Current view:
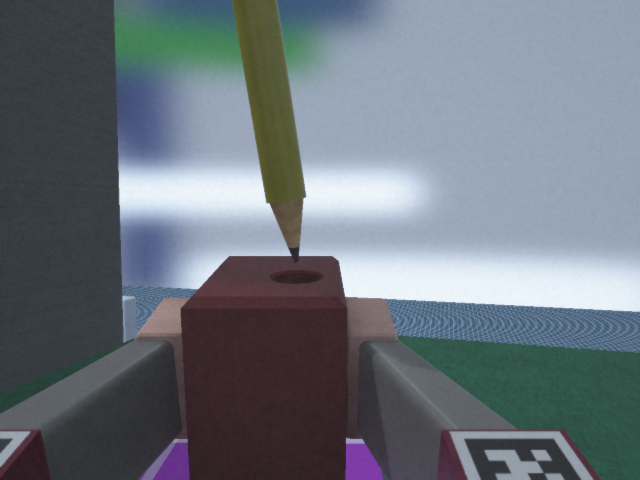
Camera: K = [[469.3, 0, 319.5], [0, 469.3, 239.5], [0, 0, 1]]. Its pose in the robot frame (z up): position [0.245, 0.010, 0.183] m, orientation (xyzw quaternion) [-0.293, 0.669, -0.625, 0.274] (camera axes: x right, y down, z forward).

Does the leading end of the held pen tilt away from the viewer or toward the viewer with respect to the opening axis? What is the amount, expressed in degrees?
Away, 1°
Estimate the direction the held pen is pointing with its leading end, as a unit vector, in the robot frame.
[0.00, -0.20, -0.98]
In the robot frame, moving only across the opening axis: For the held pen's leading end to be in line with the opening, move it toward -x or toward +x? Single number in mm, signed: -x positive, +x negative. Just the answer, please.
-9.1
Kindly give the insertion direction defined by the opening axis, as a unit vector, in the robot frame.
[0.08, -0.07, -0.99]
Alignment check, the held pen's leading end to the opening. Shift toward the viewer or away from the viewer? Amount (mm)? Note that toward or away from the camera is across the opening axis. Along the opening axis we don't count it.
Away, 11.9 mm
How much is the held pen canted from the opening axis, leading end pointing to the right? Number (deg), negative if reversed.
8
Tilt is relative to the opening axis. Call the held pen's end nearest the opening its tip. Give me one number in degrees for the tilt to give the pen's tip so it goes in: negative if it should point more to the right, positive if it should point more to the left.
+8°
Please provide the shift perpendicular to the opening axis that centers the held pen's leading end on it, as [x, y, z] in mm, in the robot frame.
[9.1, -7.5, 1.3]
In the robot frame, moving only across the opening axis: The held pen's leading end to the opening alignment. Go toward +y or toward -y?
-y
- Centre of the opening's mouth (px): x=296, y=276
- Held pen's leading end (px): x=296, y=261
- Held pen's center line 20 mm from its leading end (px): x=280, y=163
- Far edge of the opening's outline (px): x=296, y=270
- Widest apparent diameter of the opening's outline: 49 px
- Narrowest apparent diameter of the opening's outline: 12 px
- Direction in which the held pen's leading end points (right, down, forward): [0.14, 0.97, 0.20]
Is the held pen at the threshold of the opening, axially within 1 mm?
No
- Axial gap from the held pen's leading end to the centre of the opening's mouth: 6.2 mm
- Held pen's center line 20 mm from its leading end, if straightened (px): x=295, y=162
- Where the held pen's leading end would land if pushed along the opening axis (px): x=296, y=291
